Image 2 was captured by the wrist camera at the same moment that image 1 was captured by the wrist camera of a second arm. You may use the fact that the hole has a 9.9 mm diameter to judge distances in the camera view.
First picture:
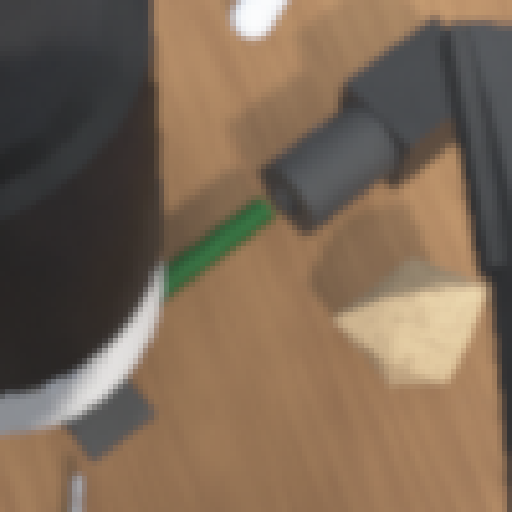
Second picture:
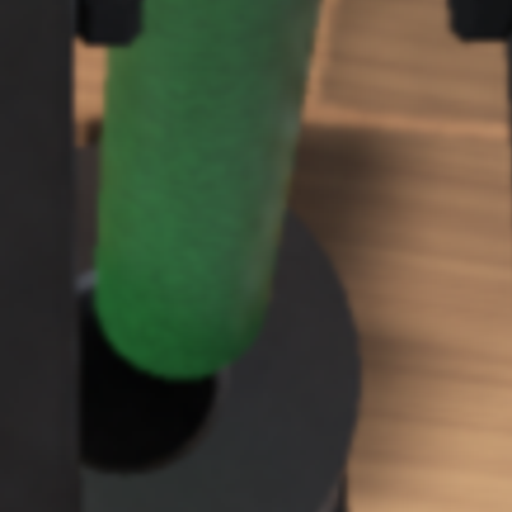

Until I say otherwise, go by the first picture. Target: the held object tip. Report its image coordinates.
(265, 208)
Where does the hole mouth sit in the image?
(287, 200)
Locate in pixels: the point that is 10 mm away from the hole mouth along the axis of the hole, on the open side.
(260, 220)
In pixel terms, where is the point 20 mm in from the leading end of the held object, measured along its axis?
(212, 247)
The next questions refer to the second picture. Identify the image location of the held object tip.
(182, 292)
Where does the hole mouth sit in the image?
(125, 369)
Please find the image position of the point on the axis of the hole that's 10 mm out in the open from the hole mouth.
(129, 310)
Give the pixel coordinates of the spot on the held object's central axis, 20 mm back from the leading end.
(197, 156)
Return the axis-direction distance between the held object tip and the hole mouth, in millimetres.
5
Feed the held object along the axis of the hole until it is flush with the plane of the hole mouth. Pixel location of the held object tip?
(178, 324)
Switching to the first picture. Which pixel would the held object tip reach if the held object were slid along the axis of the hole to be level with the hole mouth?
(280, 197)
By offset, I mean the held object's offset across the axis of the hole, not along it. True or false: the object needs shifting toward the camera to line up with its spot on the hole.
True
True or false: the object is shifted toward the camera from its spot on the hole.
False
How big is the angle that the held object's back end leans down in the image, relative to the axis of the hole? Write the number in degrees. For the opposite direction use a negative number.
0
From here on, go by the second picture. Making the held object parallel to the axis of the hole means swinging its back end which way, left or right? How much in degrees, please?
0 degrees
